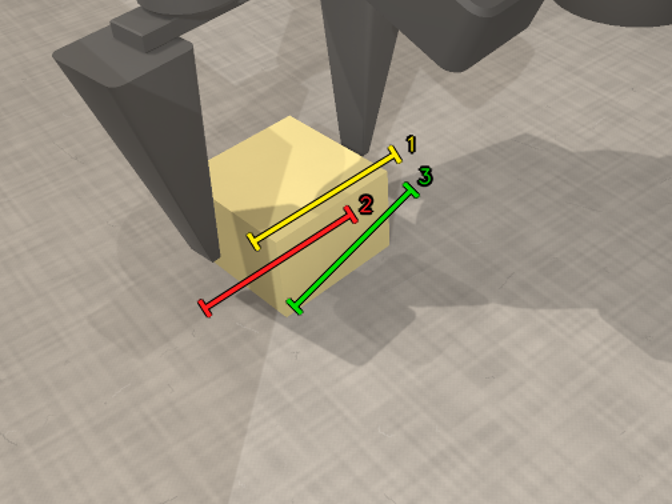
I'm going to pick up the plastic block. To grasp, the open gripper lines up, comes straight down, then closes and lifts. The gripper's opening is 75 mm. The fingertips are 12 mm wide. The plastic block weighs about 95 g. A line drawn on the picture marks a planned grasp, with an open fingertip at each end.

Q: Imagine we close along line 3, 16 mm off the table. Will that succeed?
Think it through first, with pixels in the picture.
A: Open fingertips: [294, 306] and [411, 190]
Way in: clear.
The fingers overlap it by 21 mm from their tips.
They meet a corner or a slope.
That's too steep for friction to hold.
Answer: No
